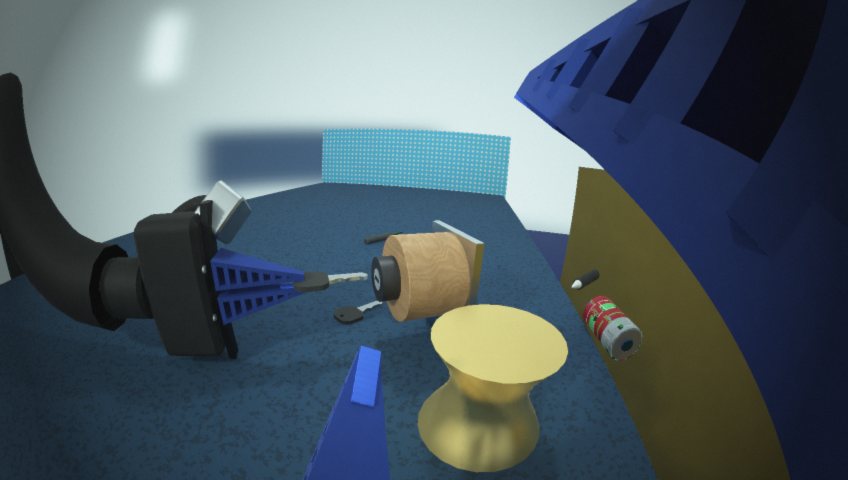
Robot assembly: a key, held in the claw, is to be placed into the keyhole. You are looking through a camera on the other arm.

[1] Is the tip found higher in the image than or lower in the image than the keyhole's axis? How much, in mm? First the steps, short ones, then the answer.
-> Tip at (367, 276), keyhole at (377, 279)
Gap along the axis ≈ 5.4 mm
Pushed straight in, it lands at (374, 275)
Its miss has a component of 4.1 px up in the image
Scale that way ≈ 1.45 px/mm
Offset = 4.1 / 1.45 = 2.8 mm
So: higher, 2.8 mm

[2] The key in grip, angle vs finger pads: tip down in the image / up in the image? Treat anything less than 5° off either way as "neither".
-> neither

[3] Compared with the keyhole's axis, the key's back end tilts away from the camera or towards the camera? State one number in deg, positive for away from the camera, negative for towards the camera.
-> 0
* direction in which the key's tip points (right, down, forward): [0.91, -0.06, 0.40]
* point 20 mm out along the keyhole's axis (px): (348, 282)
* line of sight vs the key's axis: 78°
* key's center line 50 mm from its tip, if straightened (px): (295, 282)
